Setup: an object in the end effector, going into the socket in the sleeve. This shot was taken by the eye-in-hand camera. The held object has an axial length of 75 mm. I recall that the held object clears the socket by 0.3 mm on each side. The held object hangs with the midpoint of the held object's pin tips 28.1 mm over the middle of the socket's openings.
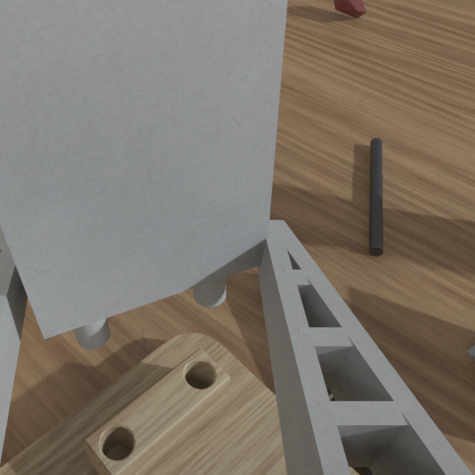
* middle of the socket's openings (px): (160, 406)
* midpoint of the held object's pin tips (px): (153, 316)
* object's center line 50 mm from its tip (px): (124, 112)
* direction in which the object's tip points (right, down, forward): [0.09, 0.74, 0.66]
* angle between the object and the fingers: 96 degrees
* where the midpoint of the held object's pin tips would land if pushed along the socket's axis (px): (153, 375)
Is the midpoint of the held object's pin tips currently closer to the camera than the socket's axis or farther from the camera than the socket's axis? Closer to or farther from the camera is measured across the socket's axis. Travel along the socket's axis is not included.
farther
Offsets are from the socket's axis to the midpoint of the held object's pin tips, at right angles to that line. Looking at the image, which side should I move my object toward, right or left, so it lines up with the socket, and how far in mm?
Right, 2 mm
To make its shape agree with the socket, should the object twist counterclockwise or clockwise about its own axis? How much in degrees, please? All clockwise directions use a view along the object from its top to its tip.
counterclockwise, 20 degrees
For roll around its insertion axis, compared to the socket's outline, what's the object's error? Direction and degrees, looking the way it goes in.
Clockwise 20°
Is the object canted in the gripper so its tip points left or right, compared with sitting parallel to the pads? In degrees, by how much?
right, 5 degrees
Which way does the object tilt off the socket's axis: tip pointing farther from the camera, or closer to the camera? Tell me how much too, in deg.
closer, 6 degrees
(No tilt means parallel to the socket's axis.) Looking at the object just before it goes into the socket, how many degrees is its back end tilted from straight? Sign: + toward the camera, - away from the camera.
-6°
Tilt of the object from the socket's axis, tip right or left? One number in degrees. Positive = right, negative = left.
5
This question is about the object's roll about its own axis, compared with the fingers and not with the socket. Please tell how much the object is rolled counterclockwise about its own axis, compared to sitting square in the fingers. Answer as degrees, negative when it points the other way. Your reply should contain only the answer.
20
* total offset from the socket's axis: 0.009 m
